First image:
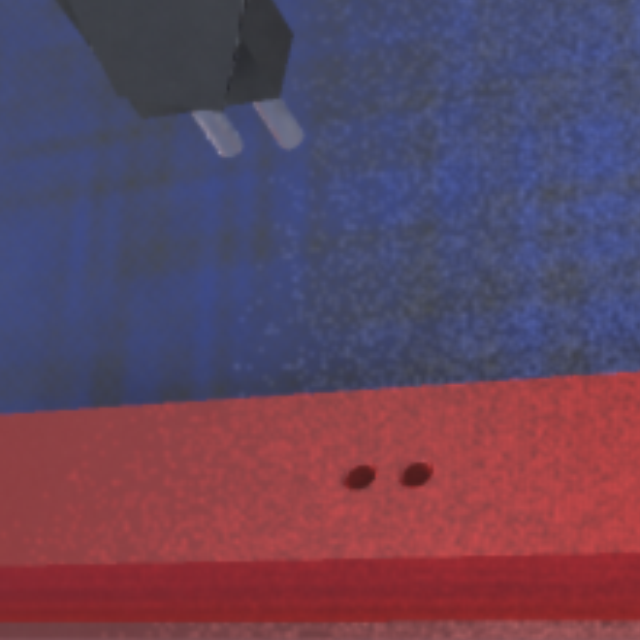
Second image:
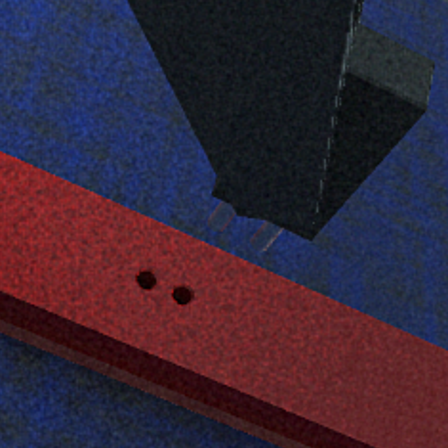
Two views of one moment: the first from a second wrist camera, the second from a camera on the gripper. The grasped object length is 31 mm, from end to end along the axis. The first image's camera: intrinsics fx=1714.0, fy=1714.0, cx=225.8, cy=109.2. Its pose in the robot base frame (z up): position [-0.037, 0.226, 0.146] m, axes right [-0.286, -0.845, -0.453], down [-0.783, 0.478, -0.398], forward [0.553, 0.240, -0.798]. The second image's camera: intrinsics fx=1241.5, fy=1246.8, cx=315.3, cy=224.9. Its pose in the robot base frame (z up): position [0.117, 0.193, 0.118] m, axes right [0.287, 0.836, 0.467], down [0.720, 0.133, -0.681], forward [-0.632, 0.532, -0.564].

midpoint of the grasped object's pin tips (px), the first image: (261, 143)
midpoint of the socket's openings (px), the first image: (387, 473)
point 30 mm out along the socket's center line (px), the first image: (252, 226)
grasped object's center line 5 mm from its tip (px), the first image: (233, 101)
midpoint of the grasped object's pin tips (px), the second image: (237, 233)
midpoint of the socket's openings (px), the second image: (165, 286)
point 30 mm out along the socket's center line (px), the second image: (247, 195)
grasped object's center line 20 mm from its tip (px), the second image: (320, 128)
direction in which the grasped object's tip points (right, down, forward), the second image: [-0.43, 0.49, 0.75]
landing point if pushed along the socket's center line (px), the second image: (148, 328)
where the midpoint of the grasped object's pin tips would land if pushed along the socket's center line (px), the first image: (402, 414)

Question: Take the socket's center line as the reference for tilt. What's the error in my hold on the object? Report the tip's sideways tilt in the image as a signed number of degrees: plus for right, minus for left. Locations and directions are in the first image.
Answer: 5°

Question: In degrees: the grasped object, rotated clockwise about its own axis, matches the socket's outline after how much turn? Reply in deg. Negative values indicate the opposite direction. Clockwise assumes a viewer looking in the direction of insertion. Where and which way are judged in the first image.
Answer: 0

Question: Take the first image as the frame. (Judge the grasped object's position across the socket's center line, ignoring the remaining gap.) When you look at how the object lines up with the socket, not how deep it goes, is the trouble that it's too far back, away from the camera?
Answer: Yes

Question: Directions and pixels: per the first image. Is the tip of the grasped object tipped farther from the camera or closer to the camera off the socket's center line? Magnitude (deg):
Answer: 7° farther

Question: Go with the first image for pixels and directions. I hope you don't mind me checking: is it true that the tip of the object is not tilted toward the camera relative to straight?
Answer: Yes

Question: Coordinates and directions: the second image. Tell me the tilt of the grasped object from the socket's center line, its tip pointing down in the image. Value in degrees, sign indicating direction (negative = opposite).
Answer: 8

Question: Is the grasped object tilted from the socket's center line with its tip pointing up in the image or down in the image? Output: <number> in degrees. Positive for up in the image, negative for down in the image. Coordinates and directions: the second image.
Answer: -8
